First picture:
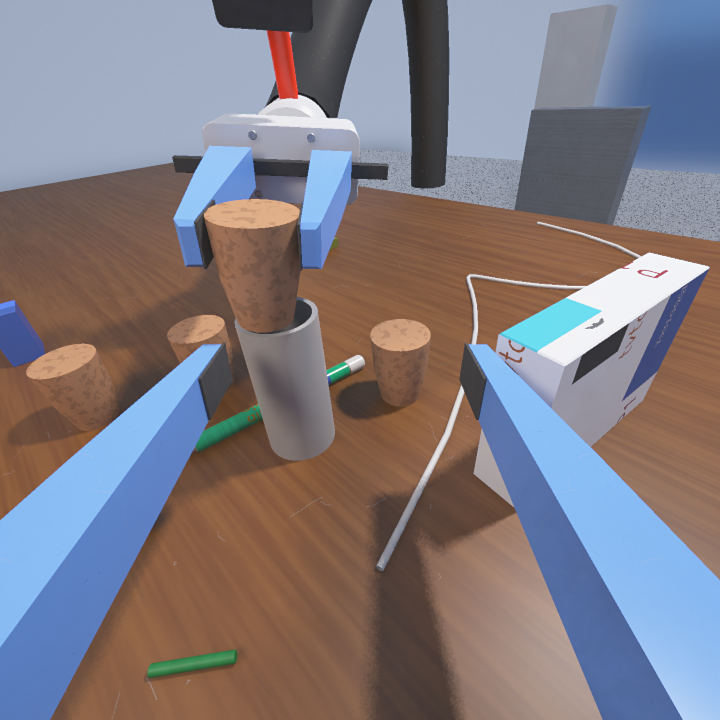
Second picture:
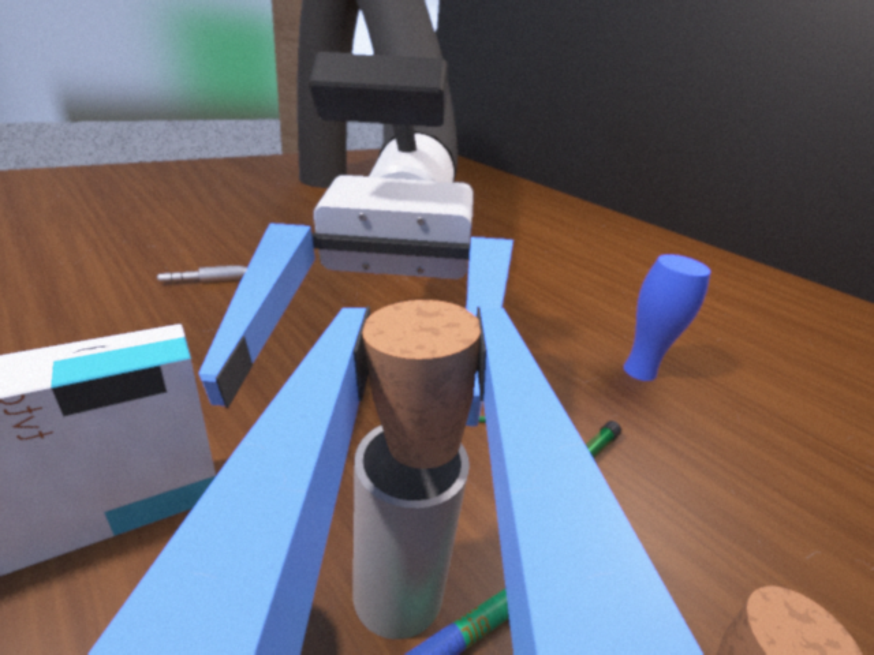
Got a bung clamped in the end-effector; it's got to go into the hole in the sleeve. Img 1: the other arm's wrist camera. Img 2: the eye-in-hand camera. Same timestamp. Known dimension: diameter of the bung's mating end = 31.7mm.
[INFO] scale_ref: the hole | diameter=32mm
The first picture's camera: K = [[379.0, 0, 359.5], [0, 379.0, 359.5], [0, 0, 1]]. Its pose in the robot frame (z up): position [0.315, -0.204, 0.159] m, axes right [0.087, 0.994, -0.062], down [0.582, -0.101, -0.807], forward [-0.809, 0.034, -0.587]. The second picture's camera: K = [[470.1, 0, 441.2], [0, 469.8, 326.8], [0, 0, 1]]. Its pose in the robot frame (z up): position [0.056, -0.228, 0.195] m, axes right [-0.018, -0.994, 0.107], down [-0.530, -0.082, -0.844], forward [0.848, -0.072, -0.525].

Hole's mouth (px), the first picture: (276, 315)
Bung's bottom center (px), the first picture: (265, 317)
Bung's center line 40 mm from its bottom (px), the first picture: (254, 223)
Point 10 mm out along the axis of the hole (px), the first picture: (272, 294)
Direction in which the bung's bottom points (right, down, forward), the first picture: [-0.05, 0.79, 0.61]
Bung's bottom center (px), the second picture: (424, 441)
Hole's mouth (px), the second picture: (412, 459)
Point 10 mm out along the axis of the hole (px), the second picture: (415, 437)
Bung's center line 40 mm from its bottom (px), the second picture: (422, 338)
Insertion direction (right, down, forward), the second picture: [-0.11, 0.84, 0.53]
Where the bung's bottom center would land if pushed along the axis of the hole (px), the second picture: (423, 446)
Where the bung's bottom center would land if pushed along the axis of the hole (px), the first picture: (267, 322)
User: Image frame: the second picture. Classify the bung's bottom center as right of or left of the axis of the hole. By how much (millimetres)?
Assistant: Right, 3.2 mm
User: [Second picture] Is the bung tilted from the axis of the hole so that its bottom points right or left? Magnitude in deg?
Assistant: Right, 6.3°
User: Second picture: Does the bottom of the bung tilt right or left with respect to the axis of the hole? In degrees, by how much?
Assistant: Right, 6.3°
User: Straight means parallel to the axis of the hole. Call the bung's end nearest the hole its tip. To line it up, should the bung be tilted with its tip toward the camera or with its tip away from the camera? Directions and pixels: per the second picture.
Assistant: Tilt it 2.0° with its tip away from the camera.
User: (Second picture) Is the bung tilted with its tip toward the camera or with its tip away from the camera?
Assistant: It's tilted 2.0° with its tip toward the camera.
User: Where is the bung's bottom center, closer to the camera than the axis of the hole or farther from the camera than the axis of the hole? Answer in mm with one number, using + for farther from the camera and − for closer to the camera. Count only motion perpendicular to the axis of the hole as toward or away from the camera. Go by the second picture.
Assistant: 5.9
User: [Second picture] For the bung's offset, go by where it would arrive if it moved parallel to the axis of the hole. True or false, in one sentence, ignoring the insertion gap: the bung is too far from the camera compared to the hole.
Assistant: True, it is too far from the camera.
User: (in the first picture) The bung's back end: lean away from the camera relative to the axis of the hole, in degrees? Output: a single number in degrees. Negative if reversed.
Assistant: -3.6
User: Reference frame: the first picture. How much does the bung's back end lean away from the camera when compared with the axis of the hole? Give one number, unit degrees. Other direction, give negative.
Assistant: -3.6
